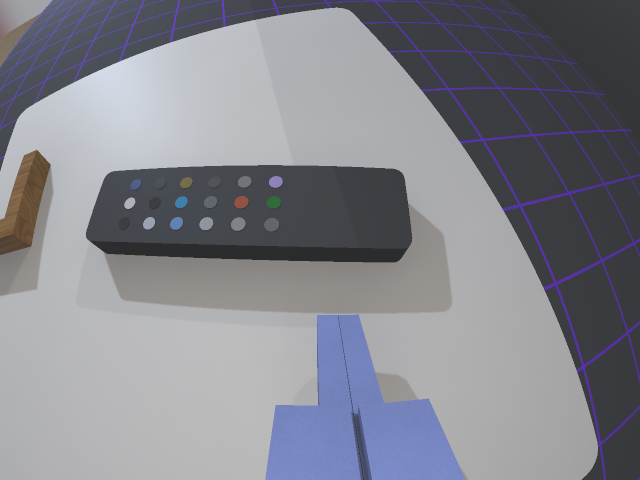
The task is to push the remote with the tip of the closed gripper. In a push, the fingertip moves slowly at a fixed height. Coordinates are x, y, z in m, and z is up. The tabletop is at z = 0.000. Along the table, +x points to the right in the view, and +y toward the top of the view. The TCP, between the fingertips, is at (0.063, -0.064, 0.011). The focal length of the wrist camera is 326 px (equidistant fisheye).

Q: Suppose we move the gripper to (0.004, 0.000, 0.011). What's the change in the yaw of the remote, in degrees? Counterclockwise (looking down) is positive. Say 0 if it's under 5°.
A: 0

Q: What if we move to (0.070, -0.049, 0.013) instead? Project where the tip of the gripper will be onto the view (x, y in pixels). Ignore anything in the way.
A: (353, 301)

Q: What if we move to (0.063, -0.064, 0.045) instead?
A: (344, 321)

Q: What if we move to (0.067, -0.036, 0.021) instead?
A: (346, 268)
